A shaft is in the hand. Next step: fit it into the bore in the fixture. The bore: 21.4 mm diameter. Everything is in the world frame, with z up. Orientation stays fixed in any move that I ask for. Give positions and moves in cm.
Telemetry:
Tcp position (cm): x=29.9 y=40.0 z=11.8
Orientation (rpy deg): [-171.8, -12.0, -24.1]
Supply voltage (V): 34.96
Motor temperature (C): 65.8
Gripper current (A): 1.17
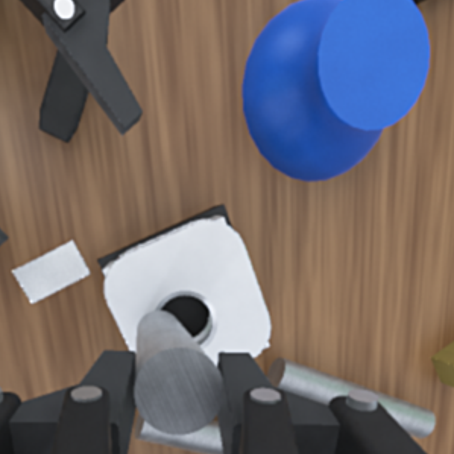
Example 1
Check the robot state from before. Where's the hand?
x=29.9 y=40.0 z=11.8

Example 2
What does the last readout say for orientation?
[-171.8, -12.0, -24.1]
